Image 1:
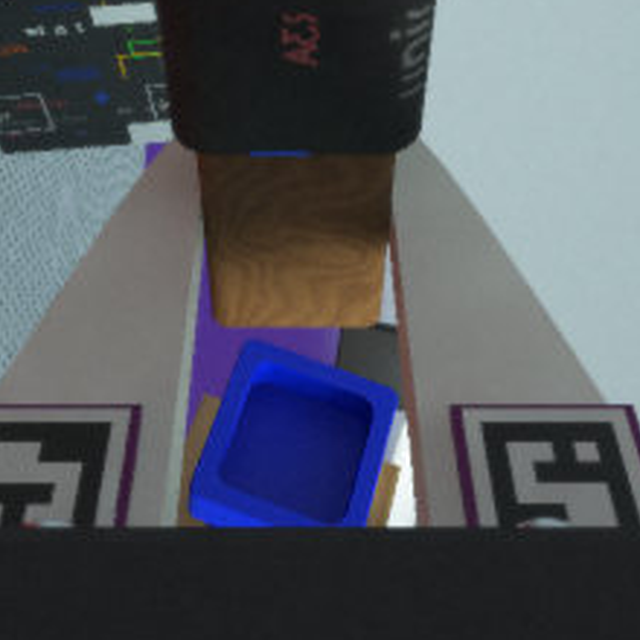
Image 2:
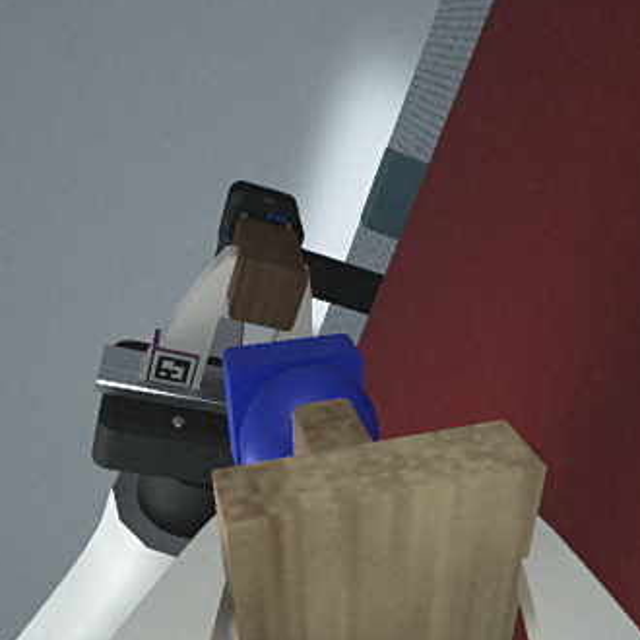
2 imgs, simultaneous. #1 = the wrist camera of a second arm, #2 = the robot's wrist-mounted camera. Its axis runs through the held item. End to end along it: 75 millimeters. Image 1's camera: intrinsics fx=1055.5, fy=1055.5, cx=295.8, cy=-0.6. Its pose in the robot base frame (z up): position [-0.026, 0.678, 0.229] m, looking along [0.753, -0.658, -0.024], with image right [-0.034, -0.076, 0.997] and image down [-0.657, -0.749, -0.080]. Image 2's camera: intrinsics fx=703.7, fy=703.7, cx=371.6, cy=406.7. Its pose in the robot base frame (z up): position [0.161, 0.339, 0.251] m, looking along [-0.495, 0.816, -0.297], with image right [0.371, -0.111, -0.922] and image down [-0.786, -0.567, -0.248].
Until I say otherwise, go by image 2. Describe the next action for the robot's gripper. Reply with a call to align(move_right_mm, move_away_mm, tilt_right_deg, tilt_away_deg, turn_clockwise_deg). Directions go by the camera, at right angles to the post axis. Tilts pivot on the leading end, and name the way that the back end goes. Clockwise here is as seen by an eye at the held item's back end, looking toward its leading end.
align(-2.0, 5.6, -8, 3, 18)
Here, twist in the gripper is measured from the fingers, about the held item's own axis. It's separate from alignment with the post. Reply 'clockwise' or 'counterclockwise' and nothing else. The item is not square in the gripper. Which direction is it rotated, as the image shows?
clockwise
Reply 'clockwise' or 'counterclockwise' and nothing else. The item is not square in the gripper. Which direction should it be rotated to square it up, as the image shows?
counterclockwise
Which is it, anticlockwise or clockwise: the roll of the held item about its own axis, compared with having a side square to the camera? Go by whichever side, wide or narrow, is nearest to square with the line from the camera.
clockwise
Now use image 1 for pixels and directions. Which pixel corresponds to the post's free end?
(296, 255)
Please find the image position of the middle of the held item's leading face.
(298, 439)
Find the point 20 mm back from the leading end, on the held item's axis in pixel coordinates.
(286, 477)
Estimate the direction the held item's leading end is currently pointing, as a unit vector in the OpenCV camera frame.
[0.12, -0.68, -0.73]
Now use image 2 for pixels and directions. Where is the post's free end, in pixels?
(268, 296)
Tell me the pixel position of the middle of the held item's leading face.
(289, 395)
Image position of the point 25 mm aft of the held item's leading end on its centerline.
(314, 451)
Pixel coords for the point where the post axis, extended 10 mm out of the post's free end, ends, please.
(270, 311)
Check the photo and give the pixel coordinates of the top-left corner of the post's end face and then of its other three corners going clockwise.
(243, 257), (310, 274), (291, 333), (226, 318)
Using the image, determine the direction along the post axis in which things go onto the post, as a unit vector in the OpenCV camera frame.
[-0.18, -0.58, 0.79]
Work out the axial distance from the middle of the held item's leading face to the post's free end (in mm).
66
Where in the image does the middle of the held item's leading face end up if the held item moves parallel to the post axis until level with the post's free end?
(272, 280)
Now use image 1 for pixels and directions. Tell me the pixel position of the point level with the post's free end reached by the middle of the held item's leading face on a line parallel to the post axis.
(298, 220)
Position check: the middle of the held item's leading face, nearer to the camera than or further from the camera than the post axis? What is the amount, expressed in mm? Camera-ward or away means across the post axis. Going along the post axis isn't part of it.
6 mm further
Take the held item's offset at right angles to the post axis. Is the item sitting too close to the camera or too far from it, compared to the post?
Too far
